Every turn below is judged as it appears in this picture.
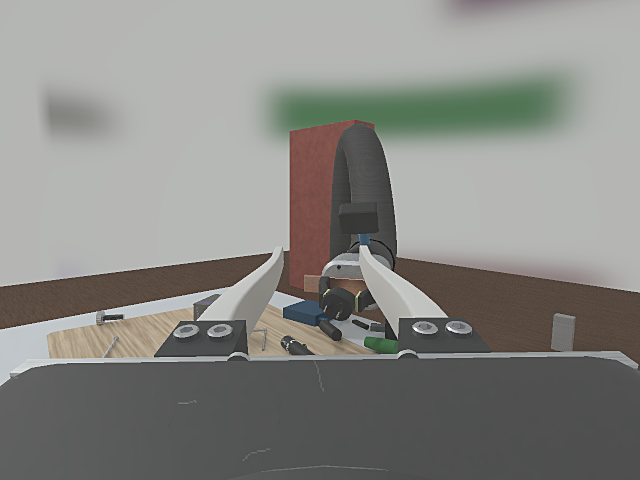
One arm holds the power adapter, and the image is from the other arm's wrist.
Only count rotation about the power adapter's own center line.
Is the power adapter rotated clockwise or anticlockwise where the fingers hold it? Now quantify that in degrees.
clockwise, 22°
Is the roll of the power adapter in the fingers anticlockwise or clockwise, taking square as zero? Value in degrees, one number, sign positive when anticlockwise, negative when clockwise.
-22
